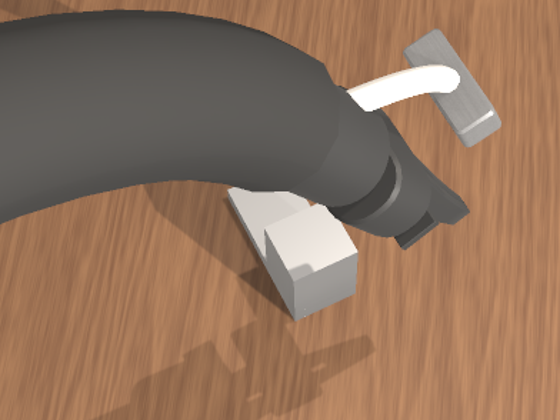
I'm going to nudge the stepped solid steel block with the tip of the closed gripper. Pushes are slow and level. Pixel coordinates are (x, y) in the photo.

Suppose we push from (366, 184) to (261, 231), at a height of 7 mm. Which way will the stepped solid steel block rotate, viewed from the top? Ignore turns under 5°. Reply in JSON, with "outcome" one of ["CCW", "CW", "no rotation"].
{"outcome": "CCW"}
